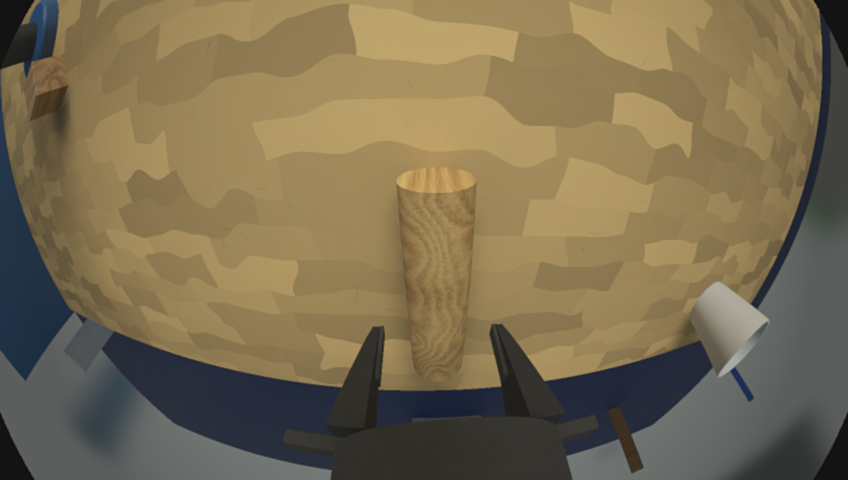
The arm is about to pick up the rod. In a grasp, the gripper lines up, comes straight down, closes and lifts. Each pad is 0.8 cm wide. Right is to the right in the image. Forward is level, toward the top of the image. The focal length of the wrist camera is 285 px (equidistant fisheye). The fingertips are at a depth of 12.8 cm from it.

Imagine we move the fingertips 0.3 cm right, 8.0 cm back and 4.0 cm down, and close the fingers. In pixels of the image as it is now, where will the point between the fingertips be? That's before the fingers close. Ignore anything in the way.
(435, 358)

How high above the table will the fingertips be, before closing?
1.5 cm

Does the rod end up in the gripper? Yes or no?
Yes

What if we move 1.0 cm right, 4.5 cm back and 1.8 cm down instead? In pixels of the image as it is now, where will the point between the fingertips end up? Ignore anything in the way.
(450, 354)

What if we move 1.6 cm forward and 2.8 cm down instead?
(435, 267)

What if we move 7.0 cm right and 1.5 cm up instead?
(582, 340)

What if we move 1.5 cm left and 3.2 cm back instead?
(408, 368)

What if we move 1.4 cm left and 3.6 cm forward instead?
(405, 271)

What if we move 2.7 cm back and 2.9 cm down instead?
(433, 324)

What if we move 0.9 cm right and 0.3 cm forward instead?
(457, 326)

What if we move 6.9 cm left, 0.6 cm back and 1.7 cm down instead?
(310, 313)
